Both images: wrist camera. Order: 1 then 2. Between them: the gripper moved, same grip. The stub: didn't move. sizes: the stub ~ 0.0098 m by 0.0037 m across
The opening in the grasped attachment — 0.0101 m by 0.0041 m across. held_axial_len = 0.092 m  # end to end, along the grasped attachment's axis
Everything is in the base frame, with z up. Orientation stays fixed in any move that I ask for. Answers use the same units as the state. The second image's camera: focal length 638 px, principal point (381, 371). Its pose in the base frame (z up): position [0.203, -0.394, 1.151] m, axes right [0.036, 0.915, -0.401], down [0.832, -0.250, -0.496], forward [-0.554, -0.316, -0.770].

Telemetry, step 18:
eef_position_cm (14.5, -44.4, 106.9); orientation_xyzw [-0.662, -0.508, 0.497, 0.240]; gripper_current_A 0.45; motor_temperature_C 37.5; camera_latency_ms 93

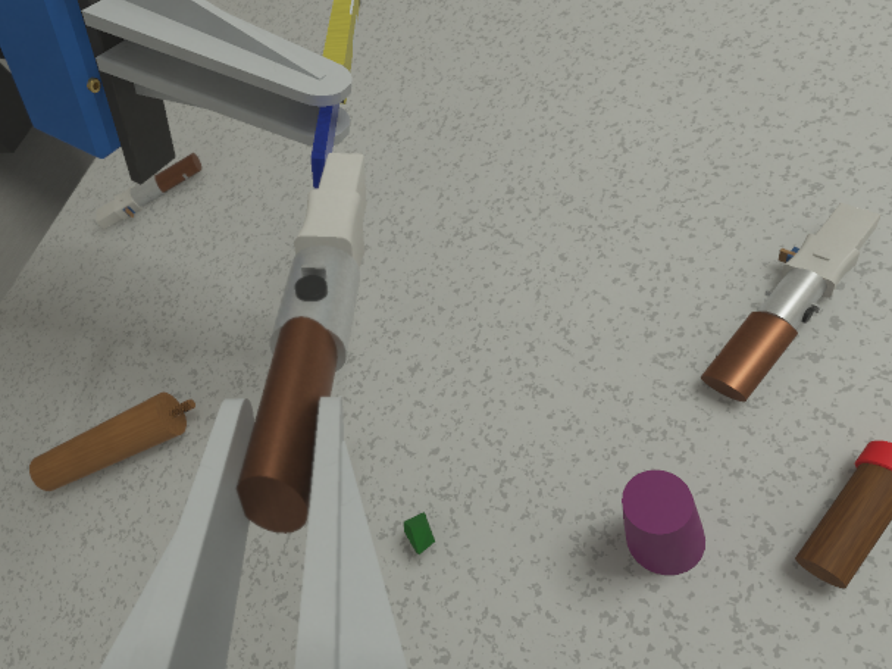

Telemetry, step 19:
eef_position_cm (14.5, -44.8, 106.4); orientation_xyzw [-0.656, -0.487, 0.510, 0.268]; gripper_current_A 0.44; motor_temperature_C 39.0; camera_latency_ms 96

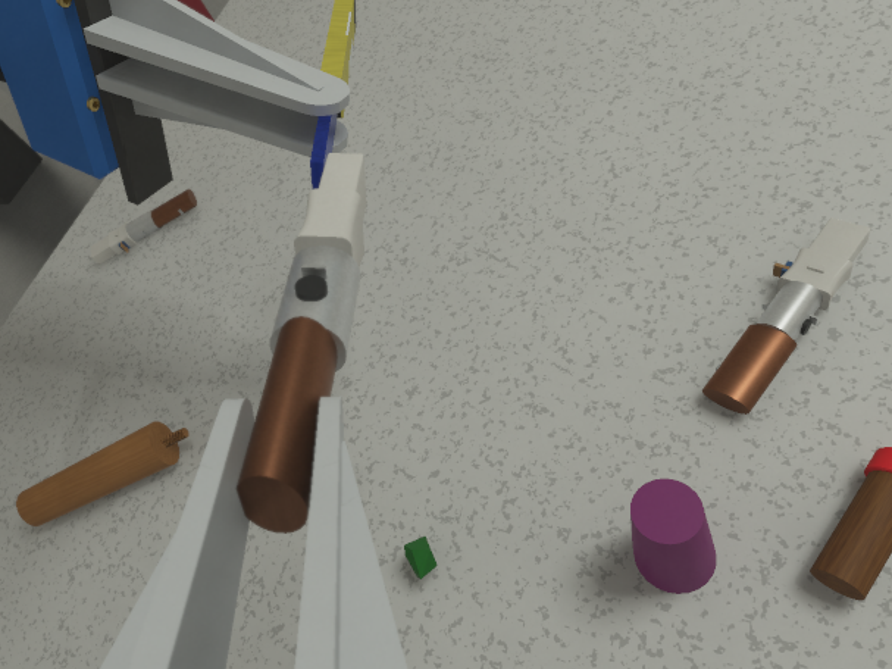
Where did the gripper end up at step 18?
(14.5, -44.4, 106.9)
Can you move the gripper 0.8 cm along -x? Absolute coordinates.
(13.7, -44.8, 106.4)
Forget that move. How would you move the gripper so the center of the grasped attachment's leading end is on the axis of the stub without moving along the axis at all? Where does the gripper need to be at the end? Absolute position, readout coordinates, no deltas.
(14.5, -45.9, 106.1)
